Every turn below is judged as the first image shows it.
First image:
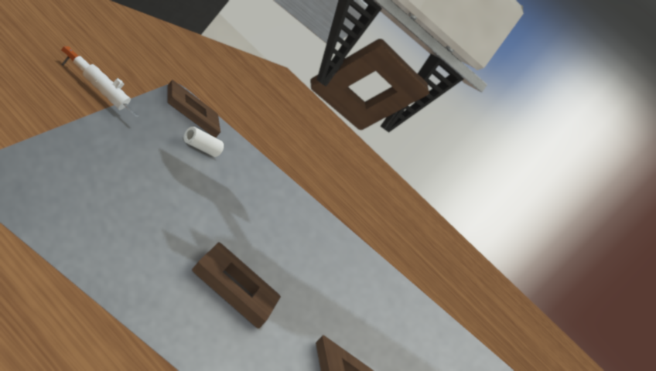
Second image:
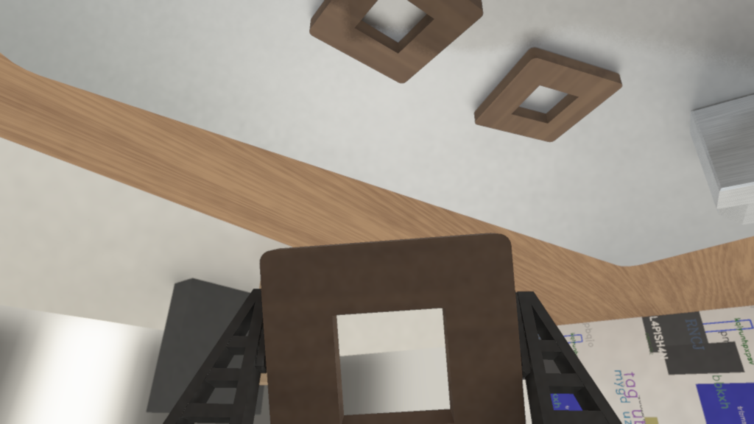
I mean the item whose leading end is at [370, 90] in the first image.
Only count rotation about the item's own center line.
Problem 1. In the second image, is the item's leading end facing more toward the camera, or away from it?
away
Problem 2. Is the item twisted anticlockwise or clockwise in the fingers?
clockwise
